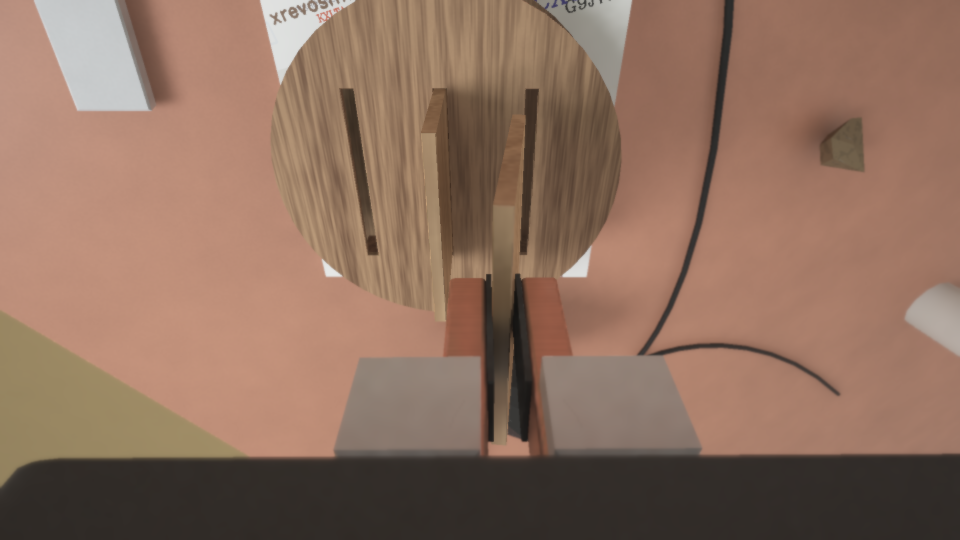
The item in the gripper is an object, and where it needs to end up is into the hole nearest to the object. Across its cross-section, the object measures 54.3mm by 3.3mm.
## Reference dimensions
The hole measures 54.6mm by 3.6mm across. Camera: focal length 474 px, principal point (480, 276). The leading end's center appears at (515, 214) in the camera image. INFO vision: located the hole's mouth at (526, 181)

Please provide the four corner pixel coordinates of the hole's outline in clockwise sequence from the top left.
(525, 89), (539, 89), (527, 255), (516, 255)
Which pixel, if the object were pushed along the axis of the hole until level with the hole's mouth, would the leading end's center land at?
(512, 187)
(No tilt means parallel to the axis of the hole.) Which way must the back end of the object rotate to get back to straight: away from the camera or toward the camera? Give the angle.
Away from the camera, 5°
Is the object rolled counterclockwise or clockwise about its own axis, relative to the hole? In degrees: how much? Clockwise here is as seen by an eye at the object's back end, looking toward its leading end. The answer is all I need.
Counterclockwise, 1 deg
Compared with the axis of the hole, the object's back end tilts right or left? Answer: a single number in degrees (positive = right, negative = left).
-5
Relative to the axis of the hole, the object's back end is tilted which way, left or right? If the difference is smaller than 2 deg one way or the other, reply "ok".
Left
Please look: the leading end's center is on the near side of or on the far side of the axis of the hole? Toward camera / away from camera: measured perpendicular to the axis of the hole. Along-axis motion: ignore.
Far side
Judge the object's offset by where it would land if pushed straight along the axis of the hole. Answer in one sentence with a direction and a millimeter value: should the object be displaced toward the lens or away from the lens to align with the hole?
It should be displaced 1.1 mm toward the lens.
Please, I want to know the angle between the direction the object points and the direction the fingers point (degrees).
7 deg
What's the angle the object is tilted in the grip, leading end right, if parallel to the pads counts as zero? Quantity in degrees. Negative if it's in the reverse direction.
+6
